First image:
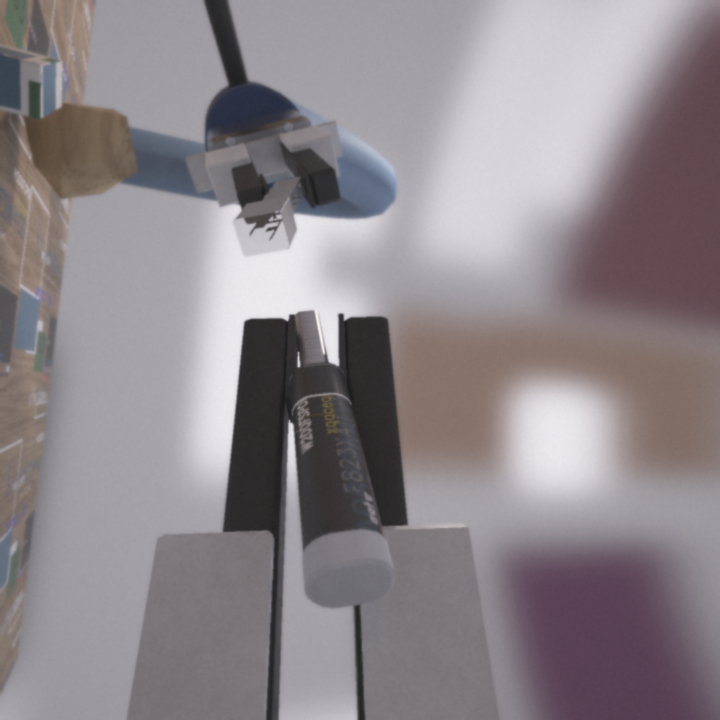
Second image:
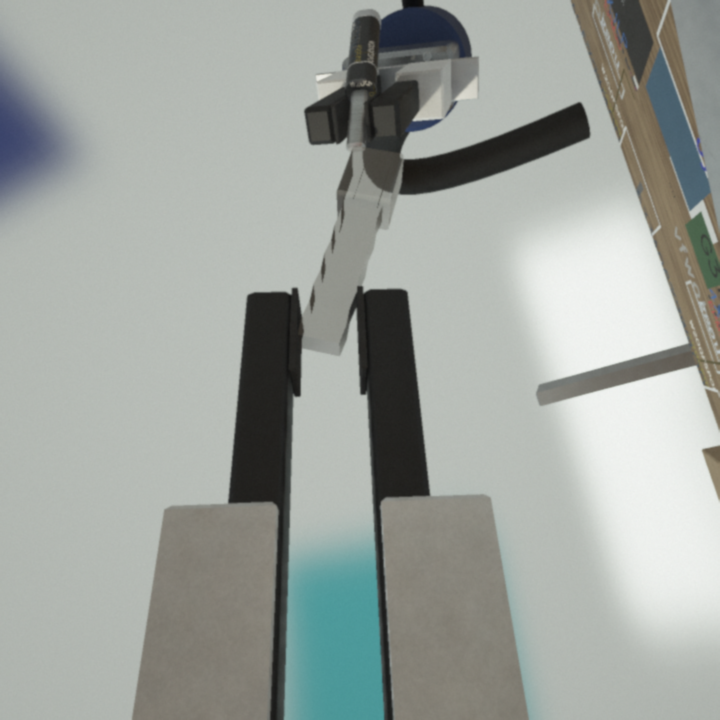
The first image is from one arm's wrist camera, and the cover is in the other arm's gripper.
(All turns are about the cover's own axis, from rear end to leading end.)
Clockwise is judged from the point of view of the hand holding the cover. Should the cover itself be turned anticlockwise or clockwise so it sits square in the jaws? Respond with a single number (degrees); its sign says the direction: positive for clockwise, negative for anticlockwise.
0
